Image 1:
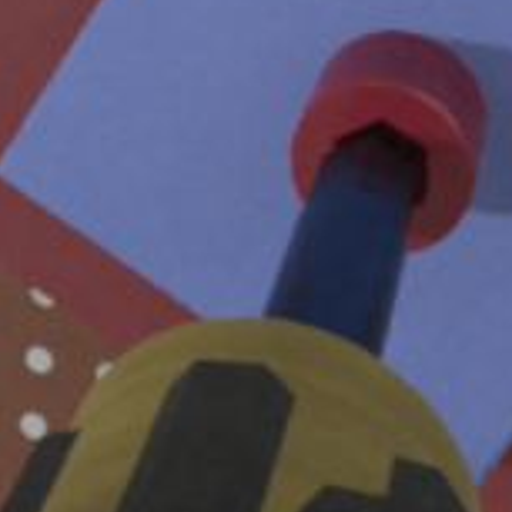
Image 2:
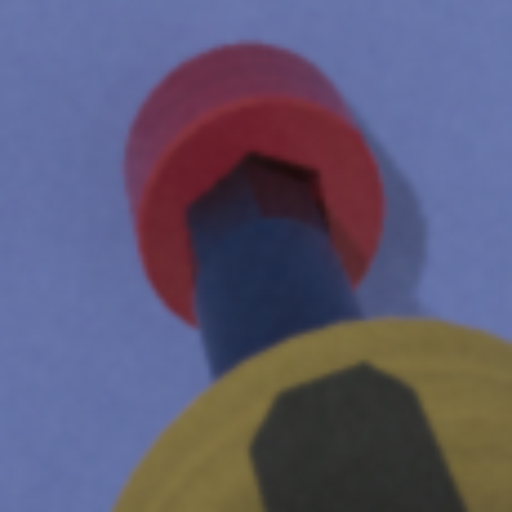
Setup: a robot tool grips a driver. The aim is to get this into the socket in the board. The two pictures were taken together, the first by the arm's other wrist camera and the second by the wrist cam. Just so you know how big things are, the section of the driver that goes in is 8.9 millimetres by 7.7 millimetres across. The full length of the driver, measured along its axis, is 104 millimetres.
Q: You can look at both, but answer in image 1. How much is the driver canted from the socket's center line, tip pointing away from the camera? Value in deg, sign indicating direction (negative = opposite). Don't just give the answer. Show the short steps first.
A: If it were straight, the driver would be seen about 27° from end-on
It's seen about 27° from end-on
Its rear end leans 27 - 27 = 0°
Answer: 0
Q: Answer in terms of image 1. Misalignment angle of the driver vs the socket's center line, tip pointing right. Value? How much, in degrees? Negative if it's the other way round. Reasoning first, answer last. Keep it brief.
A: Tip at [367, 184]
30 mm back along its center line: [306, 385]
If it were straight, that would be at [300, 381]
The difference has a component of 7.8 px right
At about 15.12 px/mm, that's 7.8 / 15.12 = 0.5 mm
Its rear end leans asin(0.5 / 30) = 1° that way, so its tip points left
Answer: -1
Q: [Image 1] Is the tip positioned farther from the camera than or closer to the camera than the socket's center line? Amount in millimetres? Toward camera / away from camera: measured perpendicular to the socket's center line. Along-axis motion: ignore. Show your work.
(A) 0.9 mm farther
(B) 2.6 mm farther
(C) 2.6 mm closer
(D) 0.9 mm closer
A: Image 1: tip at [367, 184], socket at [380, 170]
Image 2: tip at [248, 227], socket at [263, 221]
Let g be the gap along the axis, d the offset away from image 1's camera, and s the offset to the right in image 1
s ≈ -0.6 mm
In image 1 it looks 1.4 mm out along the axis: 0.45 g + 0.89 d = 1.4
In image 2 it looks -1.0 mm across the axis (right is positive): -1.0 d + 0.09 s = -1.0
Solving: g = 1.2 mm, d = 0.9 mm
Answer: A
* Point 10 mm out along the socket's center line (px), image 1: [361, 225]
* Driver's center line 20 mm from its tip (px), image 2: [295, 368]
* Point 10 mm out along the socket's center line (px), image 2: [285, 282]
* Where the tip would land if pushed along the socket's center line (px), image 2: [245, 219]
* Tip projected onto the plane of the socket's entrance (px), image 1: [370, 176]
